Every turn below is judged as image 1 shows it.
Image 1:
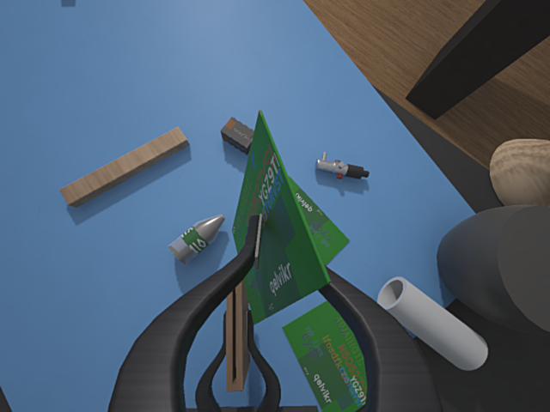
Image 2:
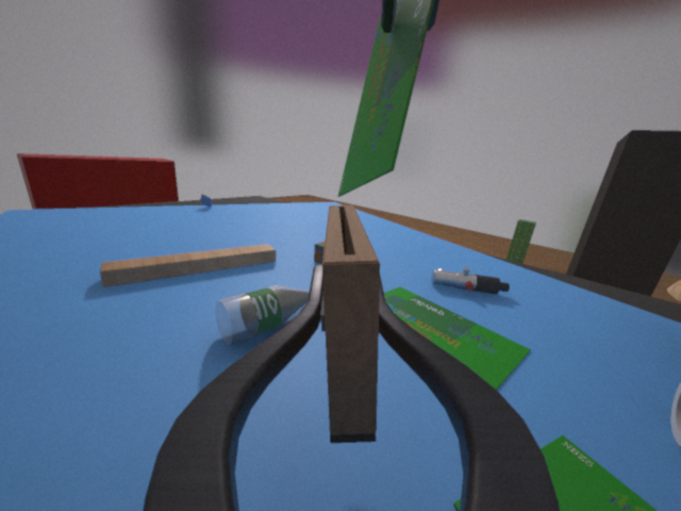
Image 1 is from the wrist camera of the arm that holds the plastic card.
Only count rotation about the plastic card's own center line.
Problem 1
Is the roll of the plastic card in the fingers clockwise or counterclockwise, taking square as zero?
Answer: Counterclockwise
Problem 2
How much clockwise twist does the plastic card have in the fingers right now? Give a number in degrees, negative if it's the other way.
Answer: -18
